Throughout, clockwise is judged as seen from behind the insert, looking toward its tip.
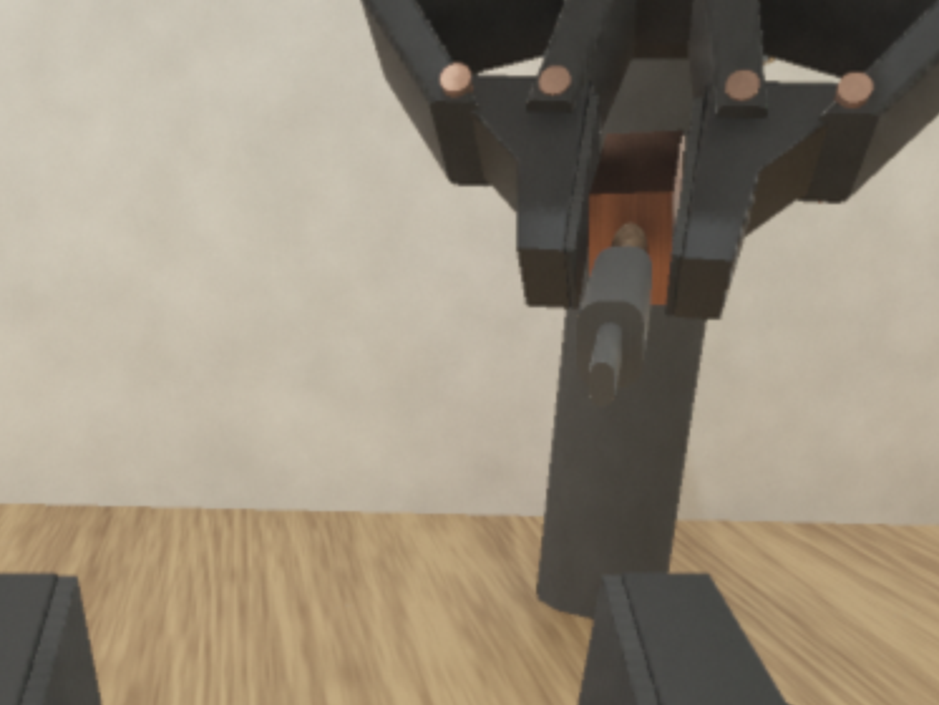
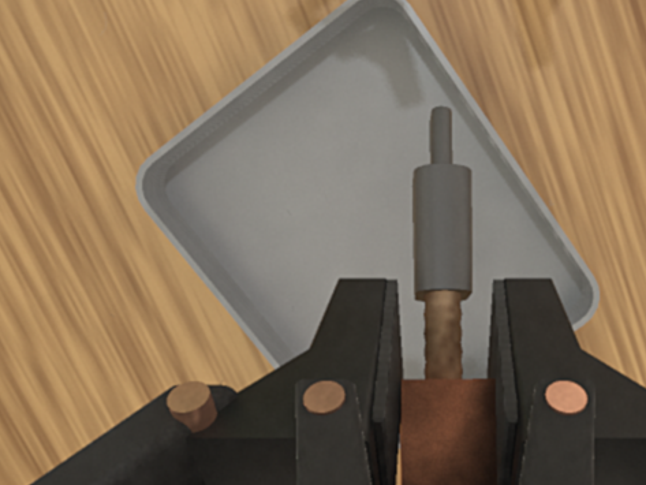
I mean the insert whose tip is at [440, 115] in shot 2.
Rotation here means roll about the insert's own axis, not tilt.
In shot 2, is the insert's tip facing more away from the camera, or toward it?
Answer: away
